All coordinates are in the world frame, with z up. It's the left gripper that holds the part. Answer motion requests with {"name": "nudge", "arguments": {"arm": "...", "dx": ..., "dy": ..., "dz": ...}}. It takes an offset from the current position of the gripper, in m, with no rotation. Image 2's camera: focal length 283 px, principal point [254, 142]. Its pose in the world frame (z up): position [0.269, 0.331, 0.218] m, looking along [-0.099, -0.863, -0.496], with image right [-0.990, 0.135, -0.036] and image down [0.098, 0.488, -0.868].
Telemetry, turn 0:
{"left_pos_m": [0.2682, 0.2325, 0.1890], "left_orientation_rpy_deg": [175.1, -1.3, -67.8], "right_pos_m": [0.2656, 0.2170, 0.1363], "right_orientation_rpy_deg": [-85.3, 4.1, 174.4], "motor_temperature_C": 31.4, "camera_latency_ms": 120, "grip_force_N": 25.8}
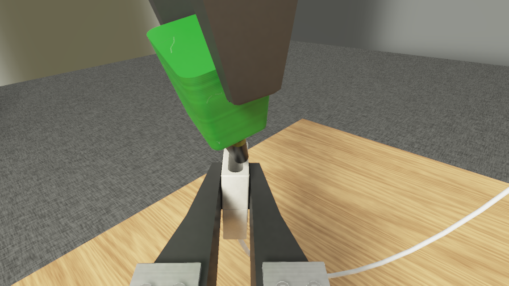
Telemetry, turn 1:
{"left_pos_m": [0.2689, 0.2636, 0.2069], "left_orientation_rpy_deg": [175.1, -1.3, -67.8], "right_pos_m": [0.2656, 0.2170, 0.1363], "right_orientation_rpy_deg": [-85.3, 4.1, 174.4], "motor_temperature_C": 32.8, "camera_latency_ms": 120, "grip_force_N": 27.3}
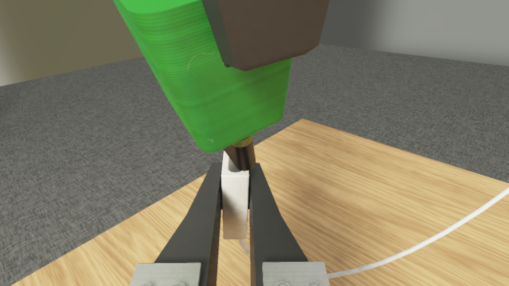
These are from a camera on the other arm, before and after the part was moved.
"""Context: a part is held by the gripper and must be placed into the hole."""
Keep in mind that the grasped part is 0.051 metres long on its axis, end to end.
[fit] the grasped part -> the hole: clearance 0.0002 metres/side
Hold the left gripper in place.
{"name": "nudge", "arguments": {"arm": "left", "dx": 0.0000, "dy": 0.0000, "dz": 0.0000}}

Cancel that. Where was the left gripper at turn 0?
[0.2682, 0.2325, 0.1890]

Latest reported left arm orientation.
[175.1, -1.3, -67.8]

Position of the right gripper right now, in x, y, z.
[0.2656, 0.2170, 0.1363]
